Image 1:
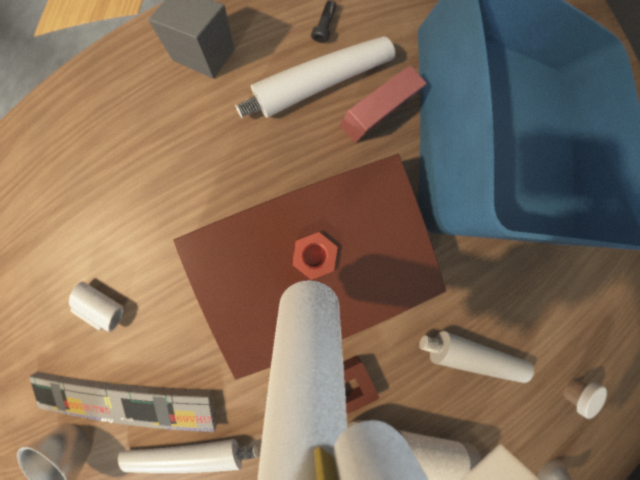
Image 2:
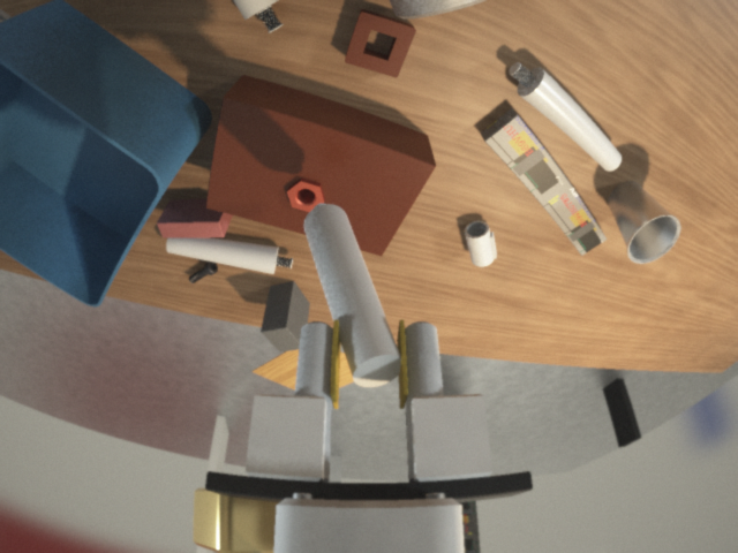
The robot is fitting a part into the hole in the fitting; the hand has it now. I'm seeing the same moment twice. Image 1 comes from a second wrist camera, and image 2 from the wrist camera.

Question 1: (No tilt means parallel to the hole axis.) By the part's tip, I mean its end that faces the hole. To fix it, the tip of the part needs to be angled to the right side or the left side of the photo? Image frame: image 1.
It needs to be angled to the left side.

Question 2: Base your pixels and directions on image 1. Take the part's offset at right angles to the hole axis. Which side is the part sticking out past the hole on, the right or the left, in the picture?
left

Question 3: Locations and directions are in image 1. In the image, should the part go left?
No

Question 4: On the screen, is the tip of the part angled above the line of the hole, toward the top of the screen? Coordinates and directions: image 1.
Yes

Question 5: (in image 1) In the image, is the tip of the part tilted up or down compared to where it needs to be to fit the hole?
up

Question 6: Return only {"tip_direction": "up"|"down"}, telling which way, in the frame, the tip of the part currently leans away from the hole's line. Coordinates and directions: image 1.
{"tip_direction": "up"}

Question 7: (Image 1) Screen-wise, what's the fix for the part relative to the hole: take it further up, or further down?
Take it further up on the screen.
